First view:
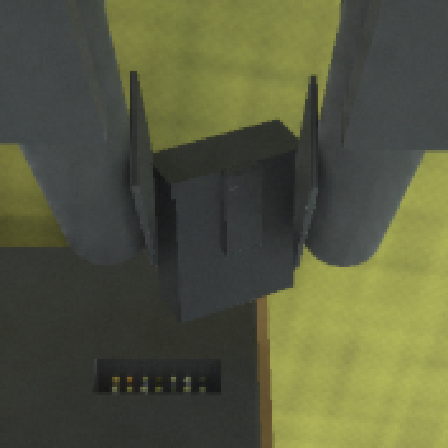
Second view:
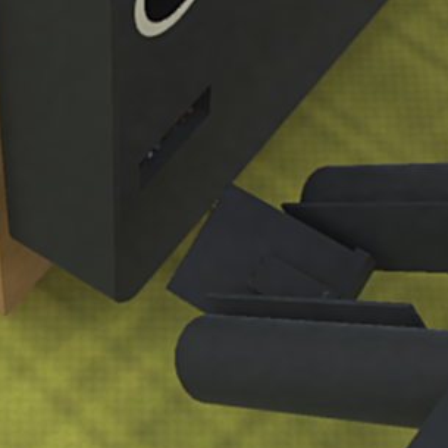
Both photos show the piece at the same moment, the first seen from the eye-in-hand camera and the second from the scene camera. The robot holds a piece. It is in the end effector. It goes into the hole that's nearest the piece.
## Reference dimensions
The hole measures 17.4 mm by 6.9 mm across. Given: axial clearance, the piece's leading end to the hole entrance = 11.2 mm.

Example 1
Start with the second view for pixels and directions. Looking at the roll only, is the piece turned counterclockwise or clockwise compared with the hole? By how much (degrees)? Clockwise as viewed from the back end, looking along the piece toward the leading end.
Counterclockwise, 27°
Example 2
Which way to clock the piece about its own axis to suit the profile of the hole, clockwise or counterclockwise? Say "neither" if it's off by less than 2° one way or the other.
Clockwise
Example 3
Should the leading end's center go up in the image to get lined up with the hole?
Yes
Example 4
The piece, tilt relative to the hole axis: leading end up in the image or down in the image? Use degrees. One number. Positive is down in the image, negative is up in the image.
0
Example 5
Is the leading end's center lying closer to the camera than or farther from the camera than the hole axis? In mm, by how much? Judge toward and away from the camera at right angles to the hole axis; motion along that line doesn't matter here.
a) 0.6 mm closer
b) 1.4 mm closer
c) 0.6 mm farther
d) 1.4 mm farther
b
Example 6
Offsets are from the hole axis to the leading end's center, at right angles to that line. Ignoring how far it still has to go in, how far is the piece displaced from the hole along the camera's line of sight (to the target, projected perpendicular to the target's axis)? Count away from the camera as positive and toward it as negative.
-1.4 mm
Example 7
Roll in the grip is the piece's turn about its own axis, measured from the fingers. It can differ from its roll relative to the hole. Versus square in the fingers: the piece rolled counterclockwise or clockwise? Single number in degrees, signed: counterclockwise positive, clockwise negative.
27
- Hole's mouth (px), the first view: [158, 375]
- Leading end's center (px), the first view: [227, 292]
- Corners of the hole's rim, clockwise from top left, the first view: [96, 358], [221, 359], [221, 393], [93, 393]
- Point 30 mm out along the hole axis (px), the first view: [146, 193]
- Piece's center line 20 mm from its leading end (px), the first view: [226, 165]
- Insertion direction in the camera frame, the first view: [-0.06, 0.66, 0.75]
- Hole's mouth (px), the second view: [175, 137]
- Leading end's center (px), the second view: [202, 239]
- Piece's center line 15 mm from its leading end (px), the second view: [294, 292]
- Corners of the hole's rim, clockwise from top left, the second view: [211, 83], [209, 113], [139, 192], [139, 162]
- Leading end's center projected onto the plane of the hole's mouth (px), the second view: [135, 200]
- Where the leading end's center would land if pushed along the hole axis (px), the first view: [227, 355]
